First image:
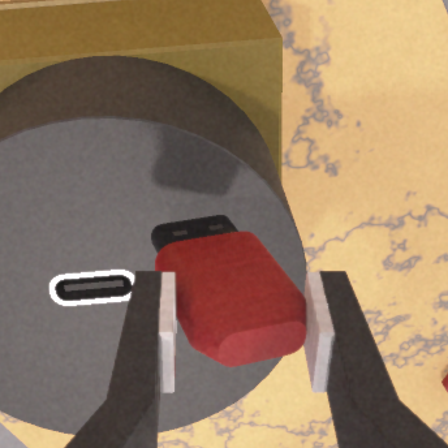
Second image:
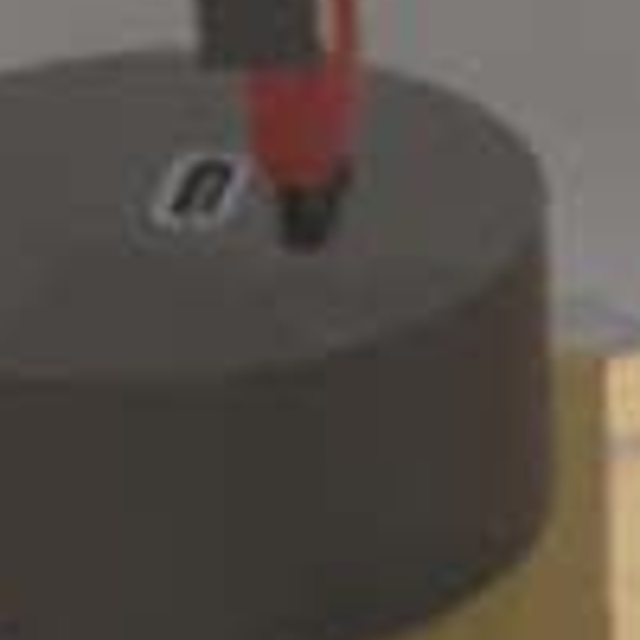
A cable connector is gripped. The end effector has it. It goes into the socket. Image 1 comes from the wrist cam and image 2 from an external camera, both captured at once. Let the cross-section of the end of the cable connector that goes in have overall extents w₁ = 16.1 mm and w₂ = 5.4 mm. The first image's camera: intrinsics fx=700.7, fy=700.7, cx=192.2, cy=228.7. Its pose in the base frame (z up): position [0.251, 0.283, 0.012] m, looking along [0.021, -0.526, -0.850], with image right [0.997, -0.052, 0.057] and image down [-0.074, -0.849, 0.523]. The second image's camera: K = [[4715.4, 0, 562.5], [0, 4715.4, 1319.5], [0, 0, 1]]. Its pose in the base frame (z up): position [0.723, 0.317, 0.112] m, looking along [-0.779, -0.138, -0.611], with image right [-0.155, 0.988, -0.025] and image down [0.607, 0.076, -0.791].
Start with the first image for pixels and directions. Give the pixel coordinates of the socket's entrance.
(93, 287)
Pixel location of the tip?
(190, 230)
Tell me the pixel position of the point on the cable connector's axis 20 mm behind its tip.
(225, 285)
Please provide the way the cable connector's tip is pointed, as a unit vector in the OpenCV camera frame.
[-0.30, -0.46, 0.83]
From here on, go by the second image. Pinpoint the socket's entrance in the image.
(202, 188)
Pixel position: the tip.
(317, 205)
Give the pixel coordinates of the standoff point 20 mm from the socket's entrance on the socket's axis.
(189, 20)
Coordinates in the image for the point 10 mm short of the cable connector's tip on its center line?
(310, 130)
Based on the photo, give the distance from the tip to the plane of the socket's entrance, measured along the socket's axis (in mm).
9
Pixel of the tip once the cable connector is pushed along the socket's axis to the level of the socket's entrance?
(322, 279)
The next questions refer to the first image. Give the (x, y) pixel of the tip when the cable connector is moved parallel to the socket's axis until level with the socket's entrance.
(188, 208)
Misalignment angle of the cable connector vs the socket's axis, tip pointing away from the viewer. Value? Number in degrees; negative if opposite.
+3
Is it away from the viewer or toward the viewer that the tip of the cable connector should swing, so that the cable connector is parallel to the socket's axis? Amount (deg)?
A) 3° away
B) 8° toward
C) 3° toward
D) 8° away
C
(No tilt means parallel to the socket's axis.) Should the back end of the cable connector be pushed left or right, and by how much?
Left, 14°
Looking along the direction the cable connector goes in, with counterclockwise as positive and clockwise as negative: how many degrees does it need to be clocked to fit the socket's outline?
4°
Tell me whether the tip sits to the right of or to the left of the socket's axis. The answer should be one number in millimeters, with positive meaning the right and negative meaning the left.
+20
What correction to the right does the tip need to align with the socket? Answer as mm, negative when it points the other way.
-20
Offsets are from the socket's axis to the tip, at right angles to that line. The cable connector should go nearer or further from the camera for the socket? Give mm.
Further, 20 mm.
